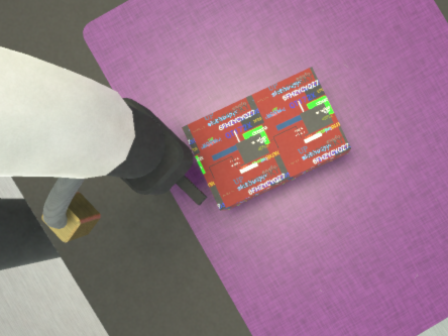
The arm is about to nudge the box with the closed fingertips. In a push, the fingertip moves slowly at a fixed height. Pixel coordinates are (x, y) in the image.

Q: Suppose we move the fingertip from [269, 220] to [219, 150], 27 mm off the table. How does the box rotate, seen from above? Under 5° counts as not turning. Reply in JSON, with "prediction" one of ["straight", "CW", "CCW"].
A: {"prediction": "CW"}
